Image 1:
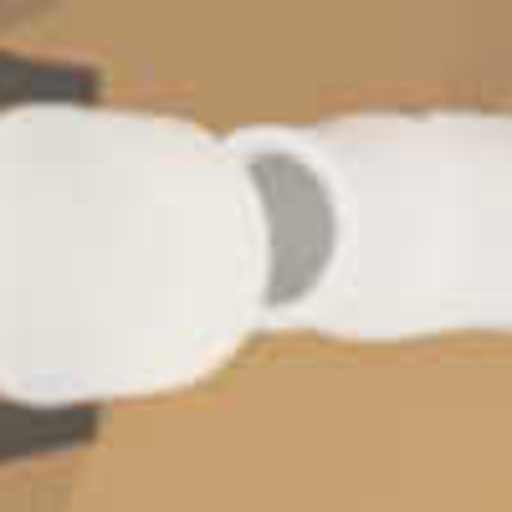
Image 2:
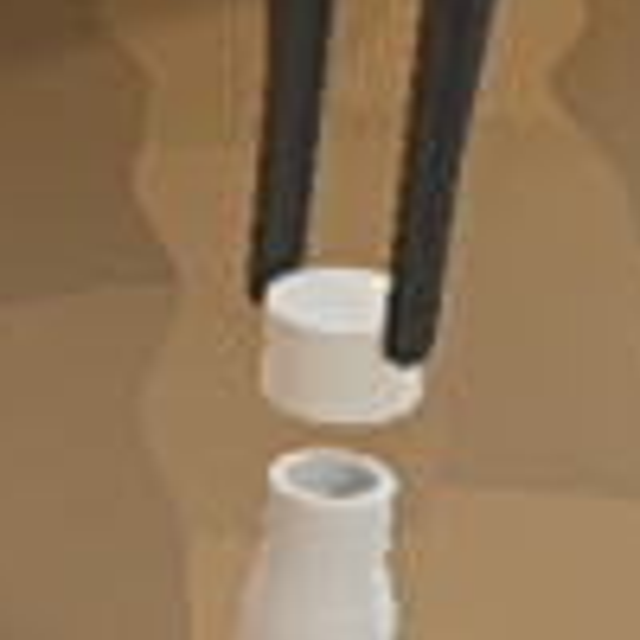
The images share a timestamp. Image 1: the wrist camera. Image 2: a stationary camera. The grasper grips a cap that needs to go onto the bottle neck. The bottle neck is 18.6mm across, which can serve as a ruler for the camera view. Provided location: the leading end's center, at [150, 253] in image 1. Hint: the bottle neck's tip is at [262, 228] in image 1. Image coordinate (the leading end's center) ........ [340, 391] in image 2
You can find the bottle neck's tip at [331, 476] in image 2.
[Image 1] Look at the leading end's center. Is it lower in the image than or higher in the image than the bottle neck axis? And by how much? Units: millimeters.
Lower, 1.9 mm

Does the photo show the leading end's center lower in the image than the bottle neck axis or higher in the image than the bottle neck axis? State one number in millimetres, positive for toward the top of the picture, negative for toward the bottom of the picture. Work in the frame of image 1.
-1.9

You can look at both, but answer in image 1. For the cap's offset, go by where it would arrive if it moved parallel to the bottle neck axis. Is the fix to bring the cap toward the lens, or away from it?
Toward the lens, 2.7 mm.

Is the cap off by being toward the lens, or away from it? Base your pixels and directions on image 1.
Away from the lens, 2.7 mm.
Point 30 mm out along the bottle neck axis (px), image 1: [83, 230]
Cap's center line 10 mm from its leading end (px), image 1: [81, 253]
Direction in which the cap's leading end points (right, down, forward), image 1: [0.37, 0.02, 0.93]
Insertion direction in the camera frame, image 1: [0.33, 0.00, 0.95]
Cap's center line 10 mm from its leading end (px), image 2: [344, 329]
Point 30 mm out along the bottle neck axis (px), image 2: [351, 293]
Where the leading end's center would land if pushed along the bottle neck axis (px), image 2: [330, 485]
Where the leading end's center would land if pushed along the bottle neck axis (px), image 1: [237, 250]

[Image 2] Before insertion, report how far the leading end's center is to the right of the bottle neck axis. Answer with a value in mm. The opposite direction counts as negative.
-0.1
